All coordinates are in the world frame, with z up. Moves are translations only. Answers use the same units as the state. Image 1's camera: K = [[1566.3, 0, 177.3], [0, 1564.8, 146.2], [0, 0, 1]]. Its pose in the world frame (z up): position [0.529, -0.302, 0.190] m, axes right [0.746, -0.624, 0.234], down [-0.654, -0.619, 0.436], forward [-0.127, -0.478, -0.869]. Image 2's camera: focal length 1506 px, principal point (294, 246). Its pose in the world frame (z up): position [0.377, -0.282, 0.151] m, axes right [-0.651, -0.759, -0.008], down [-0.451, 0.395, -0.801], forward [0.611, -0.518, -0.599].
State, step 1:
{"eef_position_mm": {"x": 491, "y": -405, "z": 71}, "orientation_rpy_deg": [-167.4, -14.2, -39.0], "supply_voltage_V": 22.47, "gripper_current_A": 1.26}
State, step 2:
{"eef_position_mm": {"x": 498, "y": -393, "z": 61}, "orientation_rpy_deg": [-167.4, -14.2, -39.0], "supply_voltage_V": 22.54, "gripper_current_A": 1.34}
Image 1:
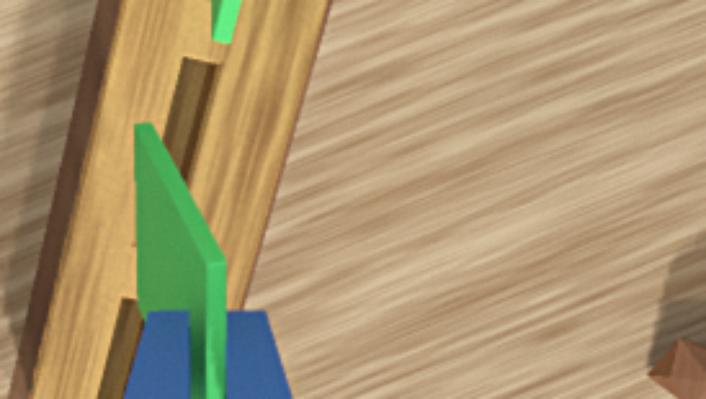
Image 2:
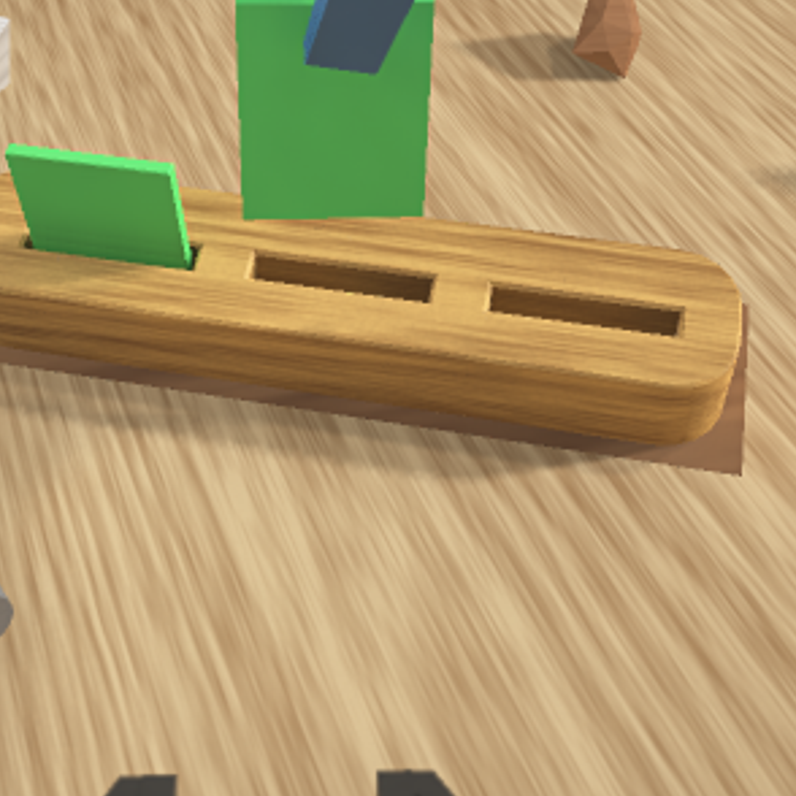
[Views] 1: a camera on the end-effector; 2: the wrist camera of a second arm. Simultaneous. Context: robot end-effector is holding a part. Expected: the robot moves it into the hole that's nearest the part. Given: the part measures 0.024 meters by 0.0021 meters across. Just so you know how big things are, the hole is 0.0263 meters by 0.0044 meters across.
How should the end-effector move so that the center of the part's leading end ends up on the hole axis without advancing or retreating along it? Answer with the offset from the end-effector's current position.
{"x": 2, "y": -2, "z": 1}

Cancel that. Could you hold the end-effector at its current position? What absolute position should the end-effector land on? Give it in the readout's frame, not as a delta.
{"x": 498, "y": -393, "z": 61}
